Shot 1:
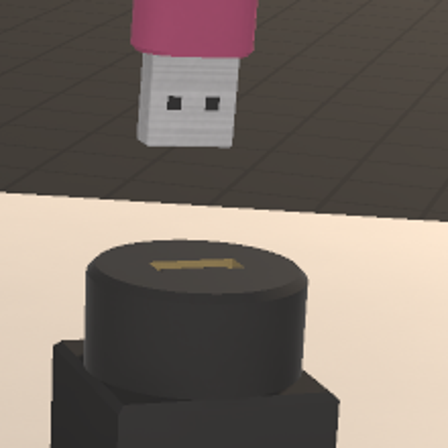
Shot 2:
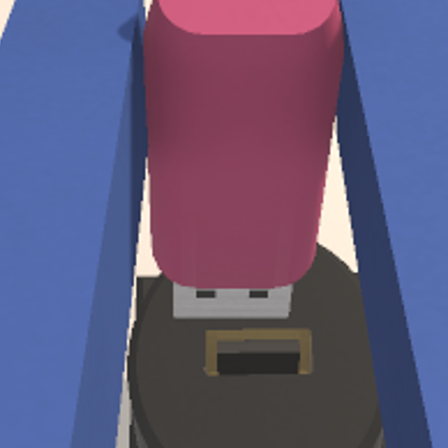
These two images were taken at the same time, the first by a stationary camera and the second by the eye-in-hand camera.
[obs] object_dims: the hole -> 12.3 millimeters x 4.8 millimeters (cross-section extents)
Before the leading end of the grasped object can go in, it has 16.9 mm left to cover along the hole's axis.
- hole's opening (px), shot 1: (196, 265)
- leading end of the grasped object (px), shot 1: (184, 143)
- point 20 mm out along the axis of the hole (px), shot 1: (204, 117)
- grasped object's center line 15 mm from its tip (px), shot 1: (193, 28)
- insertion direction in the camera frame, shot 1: [-0.05, 0.92, 0.40]
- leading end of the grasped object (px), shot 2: (230, 295)
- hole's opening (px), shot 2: (258, 351)
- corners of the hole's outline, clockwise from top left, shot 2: (205, 330), (310, 328), (313, 373), (204, 375)
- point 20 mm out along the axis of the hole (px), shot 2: (258, 271)
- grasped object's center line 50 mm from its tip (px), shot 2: (245, 11)
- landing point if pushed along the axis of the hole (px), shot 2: (232, 362)
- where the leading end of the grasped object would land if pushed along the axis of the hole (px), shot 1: (178, 267)

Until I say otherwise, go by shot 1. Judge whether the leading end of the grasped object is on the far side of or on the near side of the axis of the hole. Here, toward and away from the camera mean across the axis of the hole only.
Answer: near side

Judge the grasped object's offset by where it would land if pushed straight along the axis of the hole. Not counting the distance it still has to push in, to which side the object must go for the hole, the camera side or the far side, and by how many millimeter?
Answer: To the far side, 2.0 mm.

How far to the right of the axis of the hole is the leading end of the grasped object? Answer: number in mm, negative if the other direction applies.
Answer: -2.4

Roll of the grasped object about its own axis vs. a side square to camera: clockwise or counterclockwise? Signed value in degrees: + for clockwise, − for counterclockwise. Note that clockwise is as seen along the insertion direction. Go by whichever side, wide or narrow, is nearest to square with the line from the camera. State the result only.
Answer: -20

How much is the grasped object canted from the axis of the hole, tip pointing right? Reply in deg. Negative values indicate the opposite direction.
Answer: -2

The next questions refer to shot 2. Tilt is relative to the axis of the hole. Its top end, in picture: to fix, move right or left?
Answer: left

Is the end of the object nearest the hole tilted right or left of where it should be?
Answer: left
